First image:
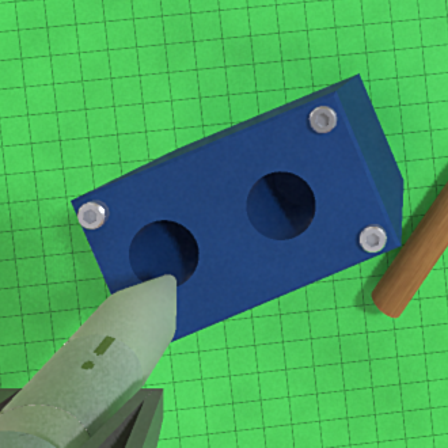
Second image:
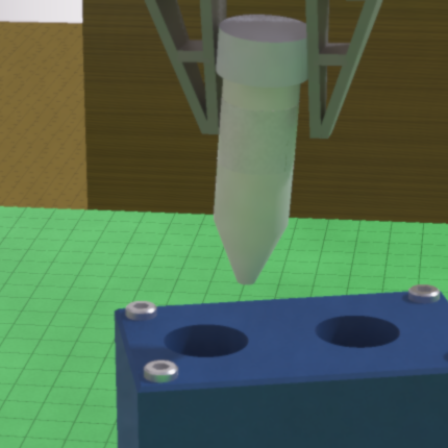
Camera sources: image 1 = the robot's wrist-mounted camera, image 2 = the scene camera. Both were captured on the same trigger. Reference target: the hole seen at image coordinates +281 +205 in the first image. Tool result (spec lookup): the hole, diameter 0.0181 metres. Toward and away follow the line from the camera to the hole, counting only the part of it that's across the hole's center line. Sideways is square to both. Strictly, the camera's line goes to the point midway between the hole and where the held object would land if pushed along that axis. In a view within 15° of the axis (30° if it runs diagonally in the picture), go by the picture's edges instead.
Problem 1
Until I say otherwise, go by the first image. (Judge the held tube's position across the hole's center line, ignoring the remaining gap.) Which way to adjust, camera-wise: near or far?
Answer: Near.

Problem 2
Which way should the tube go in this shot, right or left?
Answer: It should go right.

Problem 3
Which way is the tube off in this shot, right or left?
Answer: It's off to the left.

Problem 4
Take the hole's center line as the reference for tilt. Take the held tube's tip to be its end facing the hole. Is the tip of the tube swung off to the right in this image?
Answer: No.

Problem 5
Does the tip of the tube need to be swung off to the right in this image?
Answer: Yes.

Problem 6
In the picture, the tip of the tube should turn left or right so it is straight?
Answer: right
